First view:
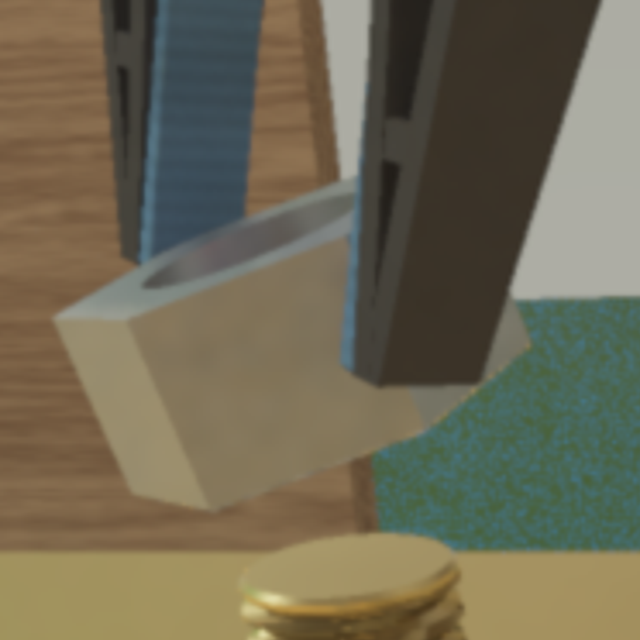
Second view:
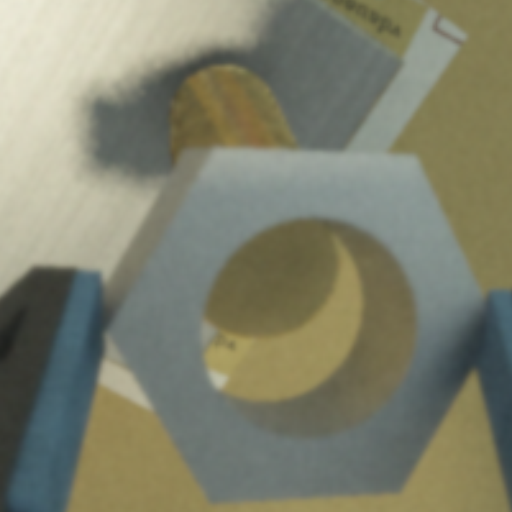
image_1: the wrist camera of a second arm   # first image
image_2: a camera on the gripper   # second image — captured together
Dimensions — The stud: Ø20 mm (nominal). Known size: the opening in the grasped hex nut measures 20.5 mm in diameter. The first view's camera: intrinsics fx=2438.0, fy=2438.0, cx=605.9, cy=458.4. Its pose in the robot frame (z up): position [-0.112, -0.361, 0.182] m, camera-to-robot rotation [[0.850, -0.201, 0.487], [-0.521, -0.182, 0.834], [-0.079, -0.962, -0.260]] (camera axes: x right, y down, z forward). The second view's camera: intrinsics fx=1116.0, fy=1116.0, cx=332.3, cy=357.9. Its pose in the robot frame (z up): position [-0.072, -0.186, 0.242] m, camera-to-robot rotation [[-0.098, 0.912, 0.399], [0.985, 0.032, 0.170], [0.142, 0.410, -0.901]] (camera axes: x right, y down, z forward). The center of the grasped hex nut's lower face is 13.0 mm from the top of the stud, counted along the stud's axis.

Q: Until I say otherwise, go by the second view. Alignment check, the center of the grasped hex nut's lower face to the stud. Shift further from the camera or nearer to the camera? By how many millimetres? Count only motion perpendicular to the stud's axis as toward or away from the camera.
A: 0.1 mm further
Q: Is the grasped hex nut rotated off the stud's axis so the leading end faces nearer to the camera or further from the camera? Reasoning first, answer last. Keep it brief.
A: Leading end at [269, 306]
10 mm back along its center line: [293, 319]
If it were straight, that would be at [279, 343]
The difference has a component of 18.9 px nearer to the camera
At about 9.4 px/mm, that's 18.9 / 9.4 = 2.0 mm
Its back end leans asin(2.0 / 10) = 12° that way, so its leading end points further from the camera
Answer: further
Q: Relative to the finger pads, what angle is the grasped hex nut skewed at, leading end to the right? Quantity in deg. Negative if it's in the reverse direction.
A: -13
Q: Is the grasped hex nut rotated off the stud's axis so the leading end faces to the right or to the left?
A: left
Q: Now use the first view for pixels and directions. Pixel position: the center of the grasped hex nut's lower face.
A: [332, 421]
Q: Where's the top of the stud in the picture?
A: [348, 564]
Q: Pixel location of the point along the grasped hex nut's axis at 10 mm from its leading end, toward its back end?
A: [287, 315]
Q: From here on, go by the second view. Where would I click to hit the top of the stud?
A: [260, 265]
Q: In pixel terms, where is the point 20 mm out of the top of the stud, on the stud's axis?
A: [277, 332]
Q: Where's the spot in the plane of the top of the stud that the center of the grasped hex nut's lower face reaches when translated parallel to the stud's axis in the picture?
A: [259, 265]
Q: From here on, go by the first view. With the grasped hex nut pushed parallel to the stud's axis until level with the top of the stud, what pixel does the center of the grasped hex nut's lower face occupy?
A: [348, 565]
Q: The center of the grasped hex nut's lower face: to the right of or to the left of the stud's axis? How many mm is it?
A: 0.0 mm
